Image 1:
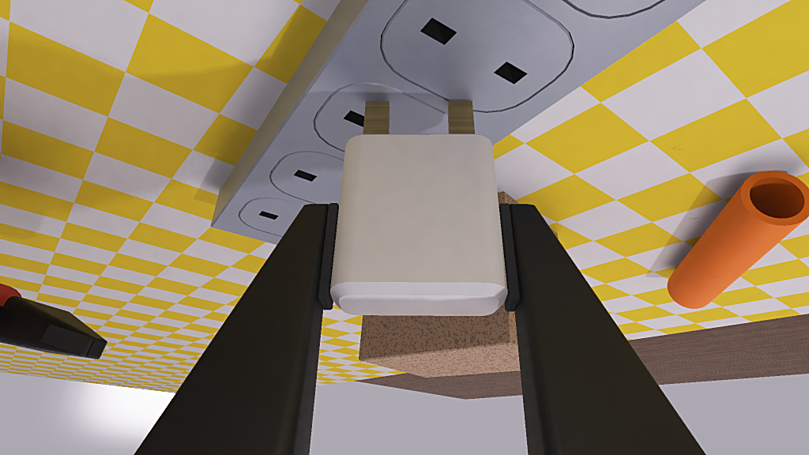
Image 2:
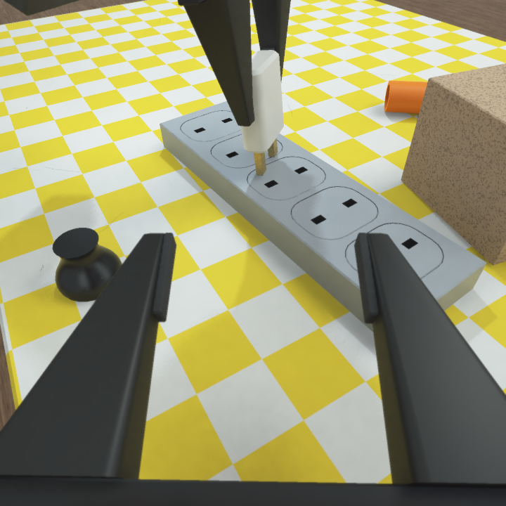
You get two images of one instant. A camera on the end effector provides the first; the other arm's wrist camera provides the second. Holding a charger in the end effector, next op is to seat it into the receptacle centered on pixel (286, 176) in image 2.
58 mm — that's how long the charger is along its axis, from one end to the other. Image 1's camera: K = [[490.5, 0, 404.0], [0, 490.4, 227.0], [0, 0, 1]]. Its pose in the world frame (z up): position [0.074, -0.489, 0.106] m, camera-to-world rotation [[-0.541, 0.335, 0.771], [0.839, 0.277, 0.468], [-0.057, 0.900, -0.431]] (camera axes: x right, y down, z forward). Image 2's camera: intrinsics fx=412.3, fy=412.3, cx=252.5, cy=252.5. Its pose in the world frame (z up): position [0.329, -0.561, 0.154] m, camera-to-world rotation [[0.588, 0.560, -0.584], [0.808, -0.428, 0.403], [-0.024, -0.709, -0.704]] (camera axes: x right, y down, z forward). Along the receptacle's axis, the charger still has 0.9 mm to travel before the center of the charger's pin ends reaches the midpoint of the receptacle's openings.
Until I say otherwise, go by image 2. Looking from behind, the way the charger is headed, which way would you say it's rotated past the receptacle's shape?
Counterclockwise.

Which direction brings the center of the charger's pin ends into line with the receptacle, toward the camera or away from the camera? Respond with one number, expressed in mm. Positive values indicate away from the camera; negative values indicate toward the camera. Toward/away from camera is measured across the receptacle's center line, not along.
-12.2

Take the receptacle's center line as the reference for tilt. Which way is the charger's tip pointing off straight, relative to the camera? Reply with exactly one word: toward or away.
toward

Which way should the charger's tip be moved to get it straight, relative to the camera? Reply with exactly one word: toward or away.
away

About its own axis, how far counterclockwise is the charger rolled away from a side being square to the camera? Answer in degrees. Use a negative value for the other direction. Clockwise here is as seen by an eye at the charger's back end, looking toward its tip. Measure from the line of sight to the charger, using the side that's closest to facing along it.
-21.2

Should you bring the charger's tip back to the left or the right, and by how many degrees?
The left, 5.4°

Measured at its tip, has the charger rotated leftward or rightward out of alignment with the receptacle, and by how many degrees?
Rightward, 5.4°

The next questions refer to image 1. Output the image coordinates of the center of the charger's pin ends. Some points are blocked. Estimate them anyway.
(418, 105)

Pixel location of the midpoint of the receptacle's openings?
(390, 133)

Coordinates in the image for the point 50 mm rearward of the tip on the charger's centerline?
(418, 271)

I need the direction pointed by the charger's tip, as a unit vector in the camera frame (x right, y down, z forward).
[0.02, -0.85, 0.53]

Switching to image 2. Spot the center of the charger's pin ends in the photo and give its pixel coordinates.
(267, 163)

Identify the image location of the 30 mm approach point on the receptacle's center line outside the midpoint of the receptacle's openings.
(288, 128)

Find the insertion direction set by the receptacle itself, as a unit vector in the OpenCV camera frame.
[0.02, 0.71, 0.70]

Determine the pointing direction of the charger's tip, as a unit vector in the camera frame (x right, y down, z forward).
[0.11, 0.76, 0.64]

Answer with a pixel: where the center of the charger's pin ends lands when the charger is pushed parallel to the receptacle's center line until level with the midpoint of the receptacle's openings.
(267, 165)

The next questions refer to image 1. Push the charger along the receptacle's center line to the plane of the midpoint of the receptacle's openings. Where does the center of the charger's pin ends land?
(418, 102)

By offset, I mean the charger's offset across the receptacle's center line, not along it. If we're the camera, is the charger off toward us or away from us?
toward us

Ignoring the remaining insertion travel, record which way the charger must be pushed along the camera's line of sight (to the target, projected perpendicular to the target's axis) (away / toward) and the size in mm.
Away, 14.7 mm
